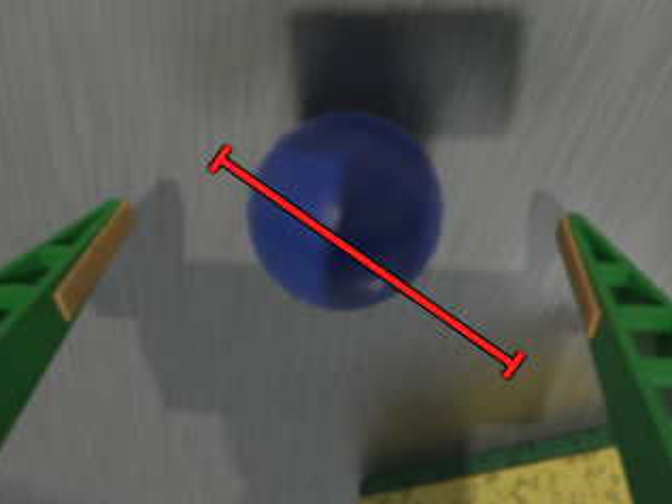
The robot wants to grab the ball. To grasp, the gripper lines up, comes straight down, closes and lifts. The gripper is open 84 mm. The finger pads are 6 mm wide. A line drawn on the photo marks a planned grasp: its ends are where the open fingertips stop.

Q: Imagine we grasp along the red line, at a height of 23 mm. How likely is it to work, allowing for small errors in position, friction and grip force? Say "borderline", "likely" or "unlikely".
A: likely
